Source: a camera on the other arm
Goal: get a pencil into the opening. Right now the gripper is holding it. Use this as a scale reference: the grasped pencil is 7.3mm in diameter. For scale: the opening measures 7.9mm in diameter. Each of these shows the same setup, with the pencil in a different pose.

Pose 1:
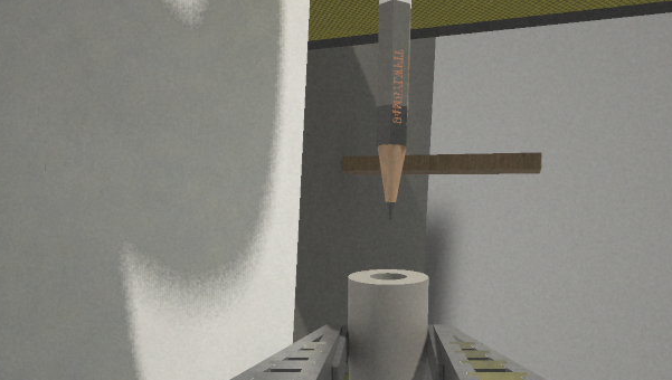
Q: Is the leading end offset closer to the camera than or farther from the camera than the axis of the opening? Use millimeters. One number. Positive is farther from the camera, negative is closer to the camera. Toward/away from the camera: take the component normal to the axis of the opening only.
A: 4.4
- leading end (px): (390, 220)

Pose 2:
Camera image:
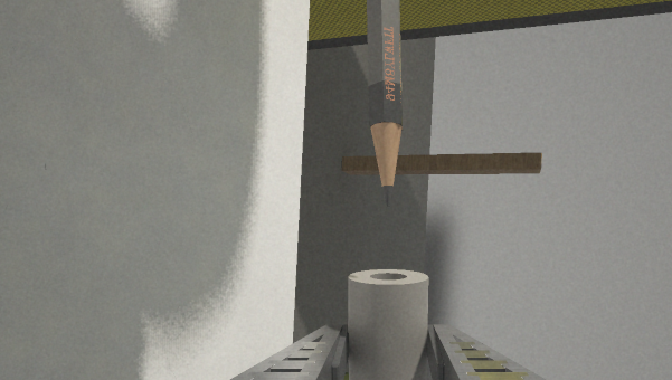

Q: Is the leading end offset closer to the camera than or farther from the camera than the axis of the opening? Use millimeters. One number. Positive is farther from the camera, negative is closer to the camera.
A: -3.7
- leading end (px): (388, 206)

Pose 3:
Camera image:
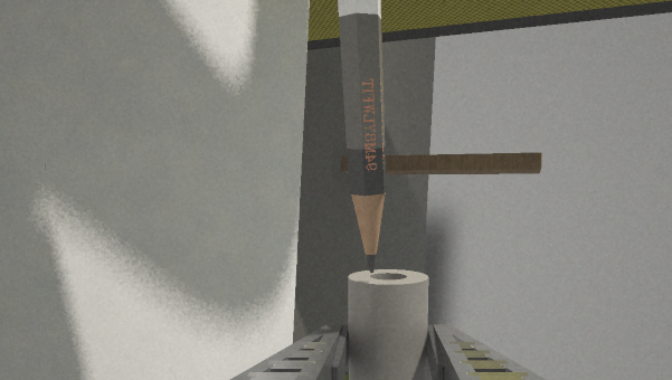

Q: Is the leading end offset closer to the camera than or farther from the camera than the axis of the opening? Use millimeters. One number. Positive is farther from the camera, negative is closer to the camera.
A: -6.5
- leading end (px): (371, 272)

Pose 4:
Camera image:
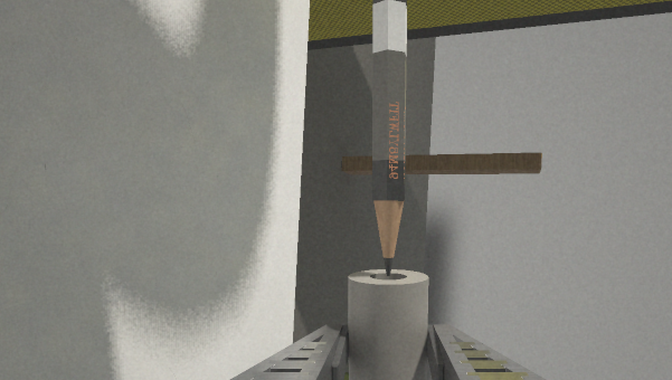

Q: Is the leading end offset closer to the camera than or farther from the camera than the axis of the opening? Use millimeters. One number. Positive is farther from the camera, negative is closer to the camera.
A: 0.0
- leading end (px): (388, 275)

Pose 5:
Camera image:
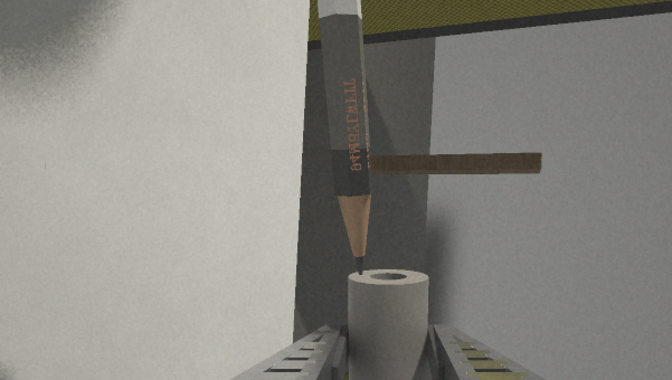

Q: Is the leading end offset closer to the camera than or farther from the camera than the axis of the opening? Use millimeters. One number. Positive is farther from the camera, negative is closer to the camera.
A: -7.3
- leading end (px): (360, 274)

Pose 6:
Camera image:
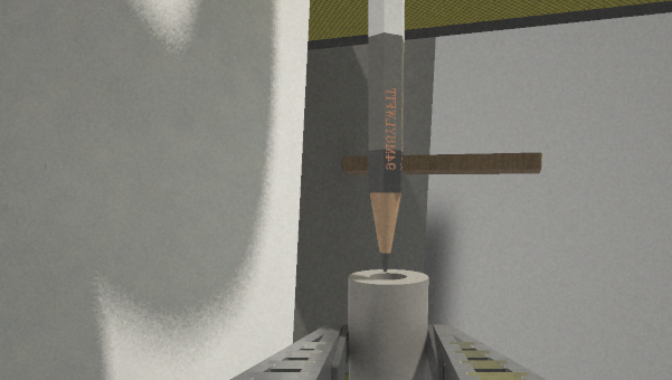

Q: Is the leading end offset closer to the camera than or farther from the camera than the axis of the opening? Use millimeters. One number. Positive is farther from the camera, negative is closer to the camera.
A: -4.0
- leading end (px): (385, 271)

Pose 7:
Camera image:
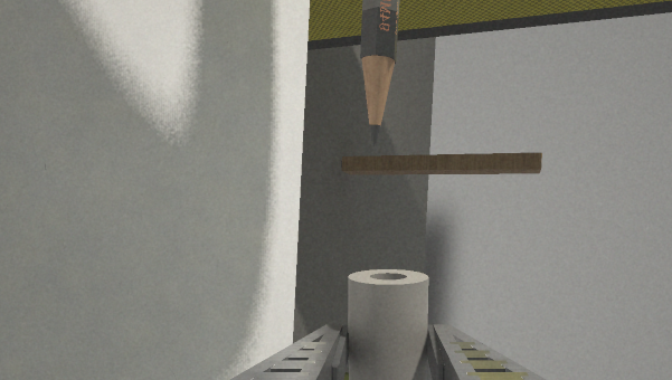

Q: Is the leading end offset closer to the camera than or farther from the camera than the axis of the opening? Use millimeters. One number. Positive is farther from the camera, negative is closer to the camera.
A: -3.3
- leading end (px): (374, 146)

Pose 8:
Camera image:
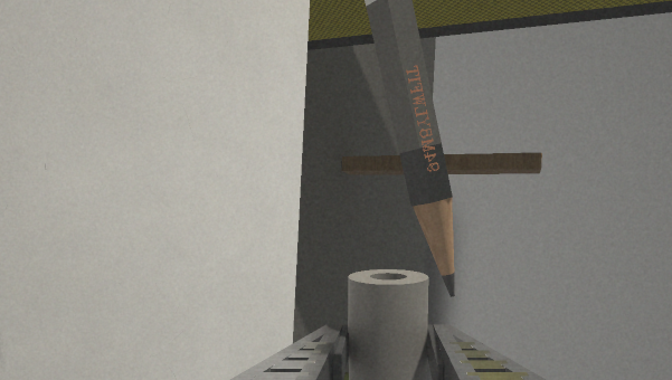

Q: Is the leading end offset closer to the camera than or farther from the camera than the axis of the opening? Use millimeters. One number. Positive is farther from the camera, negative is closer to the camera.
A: -20.5
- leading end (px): (452, 296)
